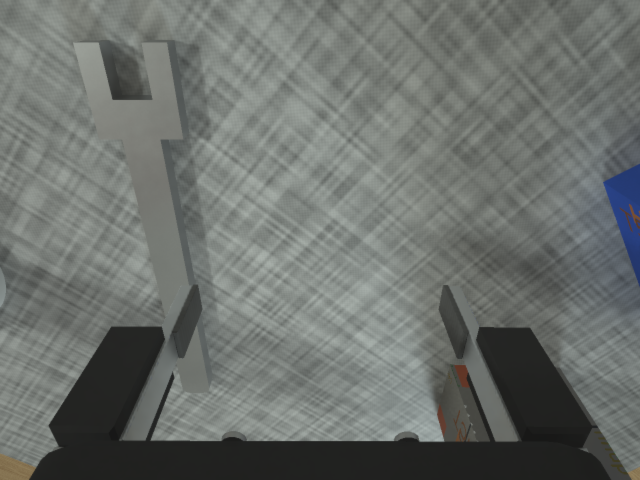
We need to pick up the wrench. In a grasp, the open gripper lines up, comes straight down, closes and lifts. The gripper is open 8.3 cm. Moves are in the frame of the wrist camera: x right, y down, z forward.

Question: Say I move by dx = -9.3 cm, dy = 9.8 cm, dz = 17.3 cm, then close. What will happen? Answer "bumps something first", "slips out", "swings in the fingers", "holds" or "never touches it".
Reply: never touches it

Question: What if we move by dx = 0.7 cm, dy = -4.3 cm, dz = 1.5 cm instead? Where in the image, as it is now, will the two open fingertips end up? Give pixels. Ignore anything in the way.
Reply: (229, 178) and (447, 178)

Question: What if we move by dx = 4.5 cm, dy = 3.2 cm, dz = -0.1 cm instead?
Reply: (330, 390) and (571, 390)

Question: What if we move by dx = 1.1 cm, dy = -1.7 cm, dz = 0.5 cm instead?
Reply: (235, 246) and (468, 247)

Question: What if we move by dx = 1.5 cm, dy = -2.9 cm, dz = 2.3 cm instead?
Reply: (253, 215) and (460, 215)
